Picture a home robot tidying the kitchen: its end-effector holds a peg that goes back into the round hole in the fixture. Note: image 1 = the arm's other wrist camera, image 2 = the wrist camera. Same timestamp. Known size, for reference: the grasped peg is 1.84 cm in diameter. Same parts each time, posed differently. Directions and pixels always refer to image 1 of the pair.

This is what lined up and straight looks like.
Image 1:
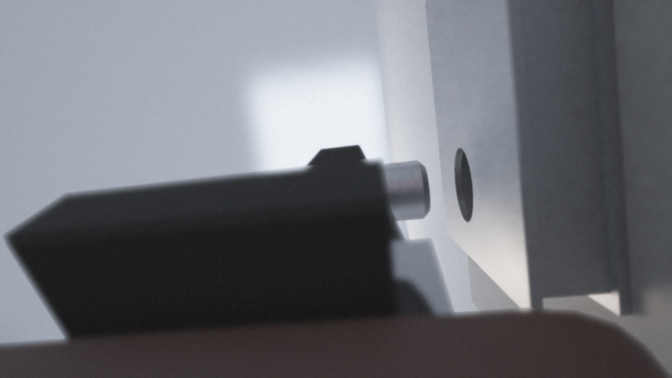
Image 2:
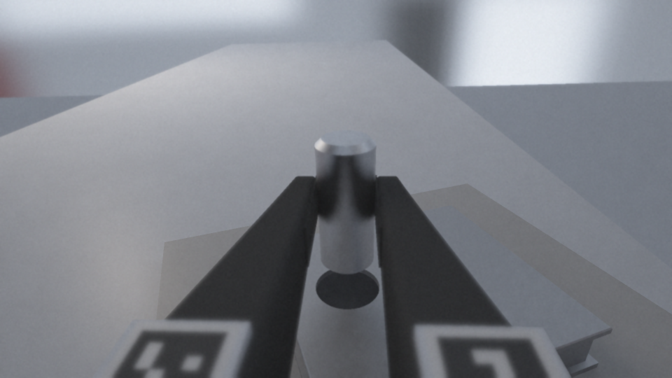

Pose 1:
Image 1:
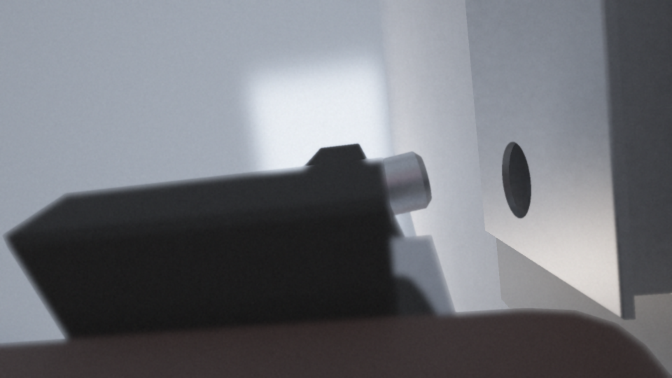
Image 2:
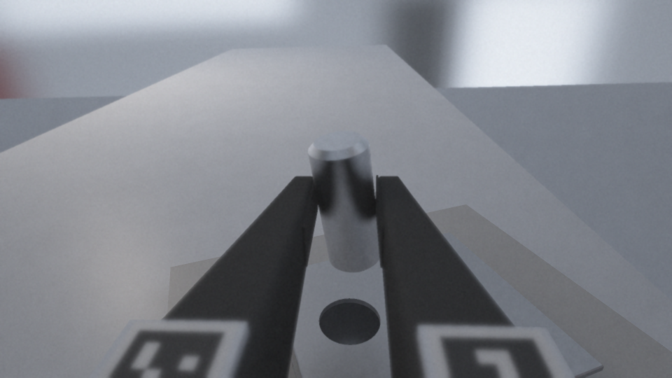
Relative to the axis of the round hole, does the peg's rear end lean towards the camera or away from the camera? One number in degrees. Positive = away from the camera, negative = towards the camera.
0
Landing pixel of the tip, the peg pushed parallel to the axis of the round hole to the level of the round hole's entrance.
(511, 169)

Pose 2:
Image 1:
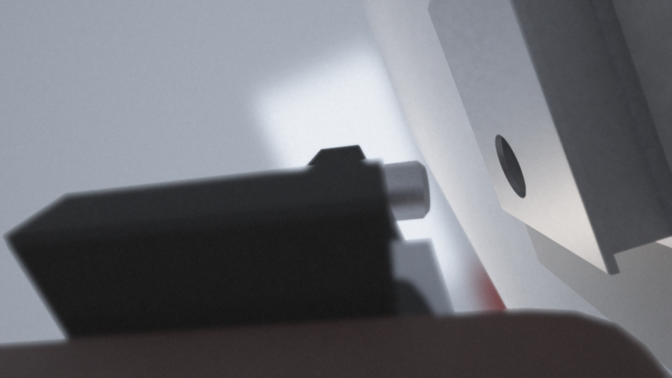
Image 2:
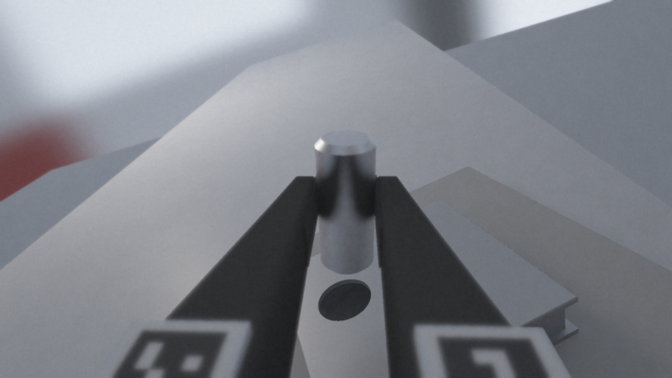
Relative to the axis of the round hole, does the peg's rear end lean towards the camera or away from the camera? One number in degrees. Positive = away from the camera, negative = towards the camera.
-6
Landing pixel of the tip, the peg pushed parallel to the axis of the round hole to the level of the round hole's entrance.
(519, 154)

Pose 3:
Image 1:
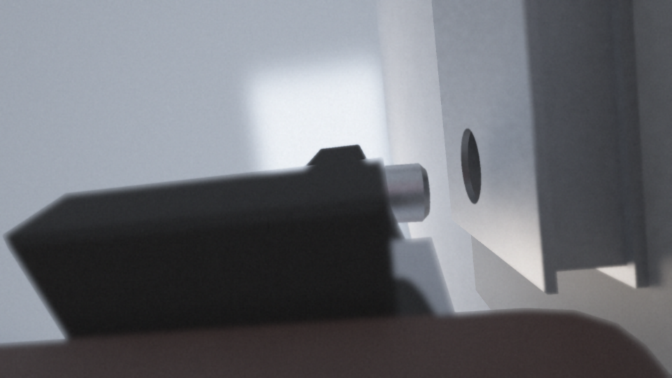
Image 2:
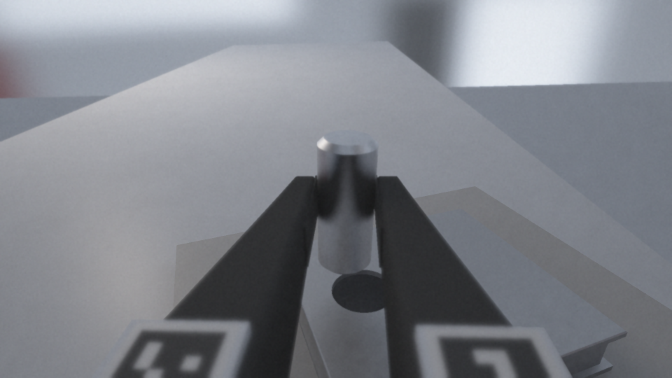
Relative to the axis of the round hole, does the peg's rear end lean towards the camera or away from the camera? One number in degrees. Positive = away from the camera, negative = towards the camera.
-1
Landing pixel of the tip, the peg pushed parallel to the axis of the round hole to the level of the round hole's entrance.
(470, 187)
